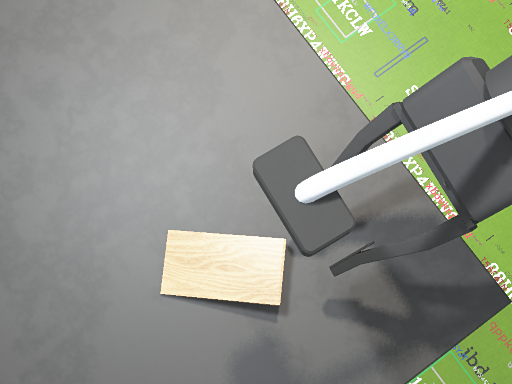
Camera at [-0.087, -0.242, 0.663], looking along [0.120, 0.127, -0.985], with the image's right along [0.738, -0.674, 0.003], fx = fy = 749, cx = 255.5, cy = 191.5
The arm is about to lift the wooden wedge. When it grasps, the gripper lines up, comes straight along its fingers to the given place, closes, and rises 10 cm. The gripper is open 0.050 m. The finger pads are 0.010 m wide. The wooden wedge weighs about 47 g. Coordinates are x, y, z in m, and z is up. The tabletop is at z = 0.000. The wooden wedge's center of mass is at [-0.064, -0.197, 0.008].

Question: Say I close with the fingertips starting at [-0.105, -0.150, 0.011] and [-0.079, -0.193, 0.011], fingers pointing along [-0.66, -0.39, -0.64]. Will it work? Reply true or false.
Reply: false
